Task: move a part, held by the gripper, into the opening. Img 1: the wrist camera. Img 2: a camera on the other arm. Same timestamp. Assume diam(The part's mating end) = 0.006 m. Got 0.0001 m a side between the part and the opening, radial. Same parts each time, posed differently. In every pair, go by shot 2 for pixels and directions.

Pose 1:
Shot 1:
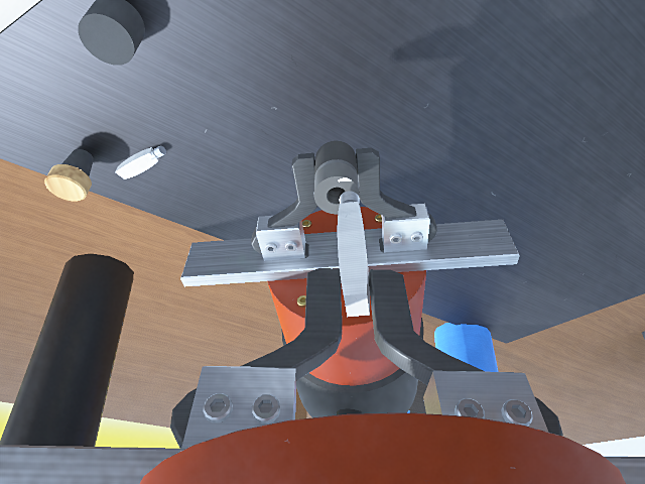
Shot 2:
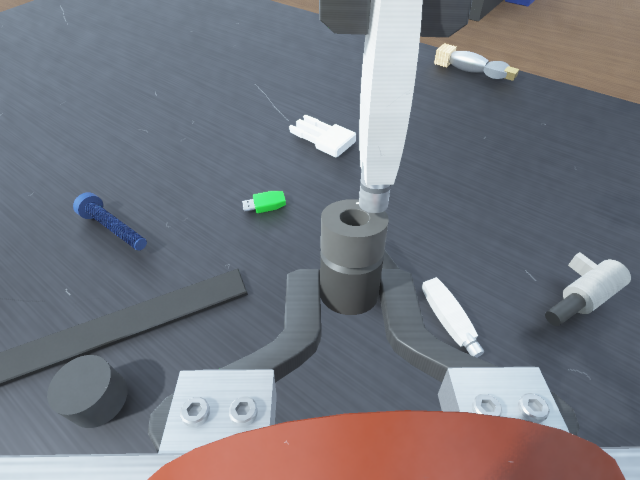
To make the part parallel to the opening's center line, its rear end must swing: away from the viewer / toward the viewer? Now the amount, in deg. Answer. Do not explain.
0°
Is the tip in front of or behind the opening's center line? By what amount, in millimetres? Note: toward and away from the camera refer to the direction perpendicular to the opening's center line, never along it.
0.9 mm behind
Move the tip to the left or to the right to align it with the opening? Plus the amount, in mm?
3.6 mm left
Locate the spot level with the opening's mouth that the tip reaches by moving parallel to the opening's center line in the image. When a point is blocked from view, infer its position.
(372,216)

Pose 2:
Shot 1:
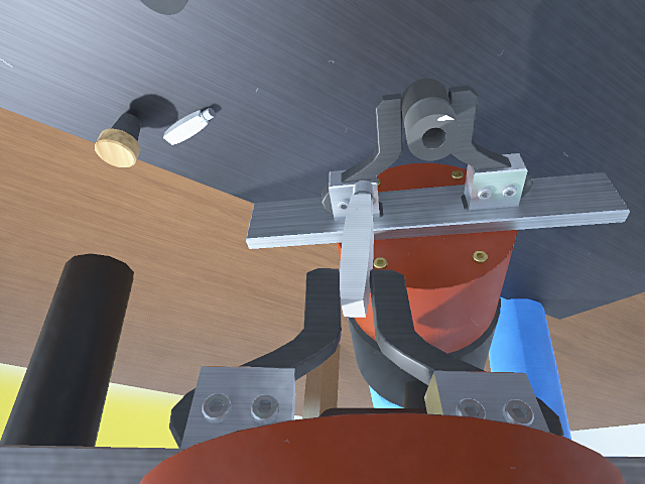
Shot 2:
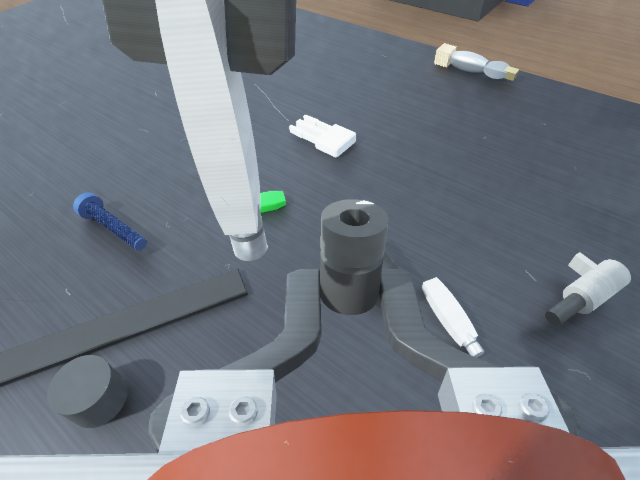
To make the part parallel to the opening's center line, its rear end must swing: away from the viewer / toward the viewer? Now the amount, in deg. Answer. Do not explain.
4° away
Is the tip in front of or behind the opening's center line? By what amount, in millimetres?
12.8 mm in front
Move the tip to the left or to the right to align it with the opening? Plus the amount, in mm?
20.1 mm right
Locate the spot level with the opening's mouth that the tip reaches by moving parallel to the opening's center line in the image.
(251,257)

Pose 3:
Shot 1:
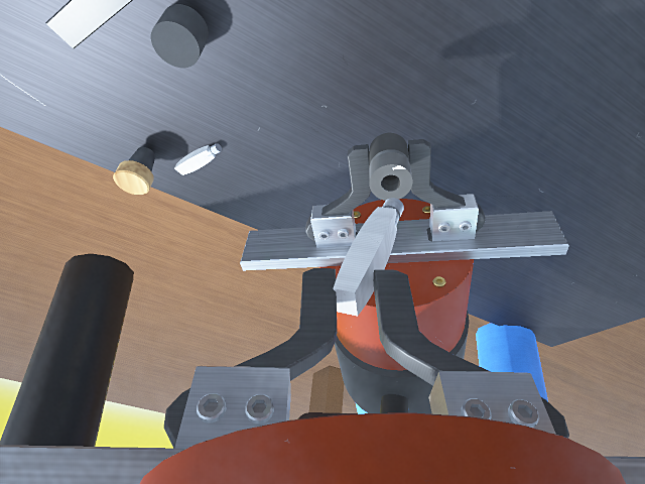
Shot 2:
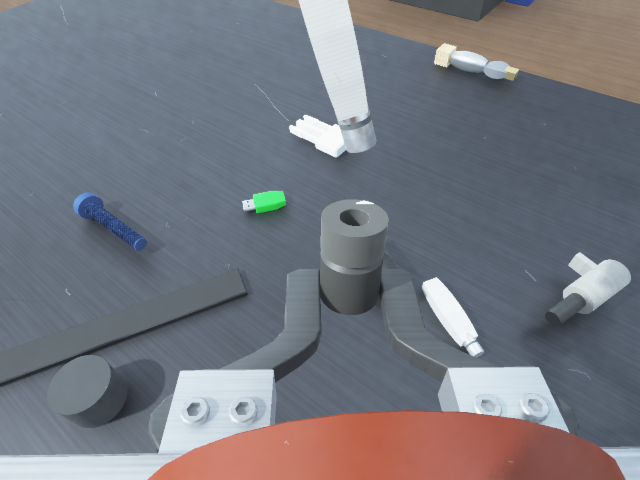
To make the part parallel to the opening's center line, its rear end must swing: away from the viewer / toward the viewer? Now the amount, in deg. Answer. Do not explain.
2° toward
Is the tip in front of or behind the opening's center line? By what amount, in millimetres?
1.8 mm behind
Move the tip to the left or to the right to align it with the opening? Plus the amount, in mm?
0.2 mm left
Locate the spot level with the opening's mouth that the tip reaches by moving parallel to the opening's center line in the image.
(356,212)

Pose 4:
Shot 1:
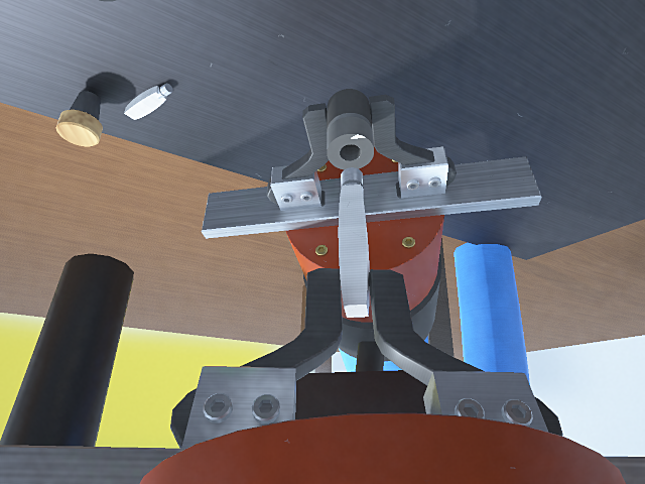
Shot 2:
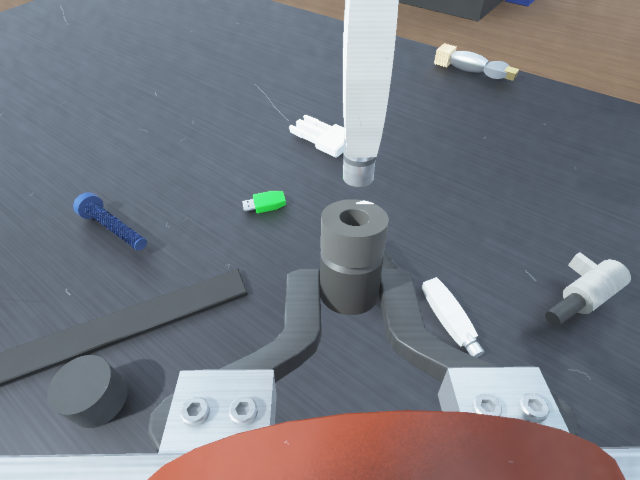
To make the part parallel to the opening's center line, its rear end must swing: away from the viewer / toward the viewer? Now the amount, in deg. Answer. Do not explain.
5° away
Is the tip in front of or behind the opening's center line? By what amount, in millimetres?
0.0 mm
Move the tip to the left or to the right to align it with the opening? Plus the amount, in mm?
0.1 mm left
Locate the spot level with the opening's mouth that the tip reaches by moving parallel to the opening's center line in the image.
(355,217)
